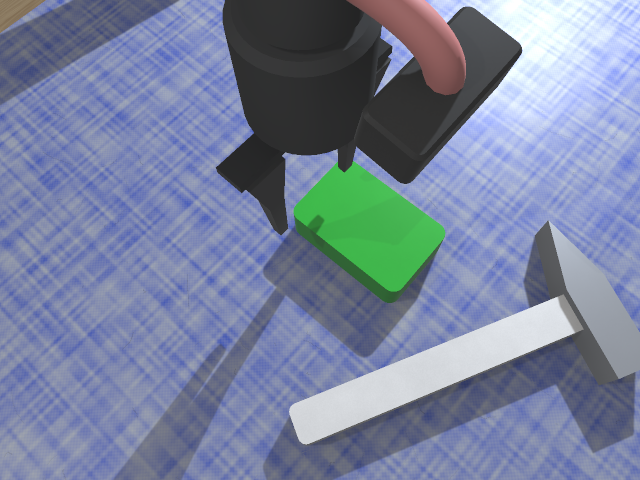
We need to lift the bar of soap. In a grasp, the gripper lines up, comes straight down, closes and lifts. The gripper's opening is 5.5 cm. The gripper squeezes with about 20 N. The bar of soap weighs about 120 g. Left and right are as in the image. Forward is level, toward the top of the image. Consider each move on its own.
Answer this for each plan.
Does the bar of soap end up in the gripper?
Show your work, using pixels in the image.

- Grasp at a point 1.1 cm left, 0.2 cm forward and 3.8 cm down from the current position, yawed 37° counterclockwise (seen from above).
Open fingertips: [295, 254] and [304, 185]
Their height above the table: 1.1 cm
Way in: clear.
The fingers overlap it by 1.6 cm from their tips.
They meet a corner or a slope.
That's too steep for friction to hold.
Answer: No.

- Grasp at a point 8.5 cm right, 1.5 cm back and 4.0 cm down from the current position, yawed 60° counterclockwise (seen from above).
Open fingertips: [420, 207] and [449, 275]
Their height above the table: 0.9 cm
Way in: clear.
The fingers overlap it by 1.8 cm from their tips.
They meet a corner or a slope.
That's too steep for friction to hold.
Answer: No.
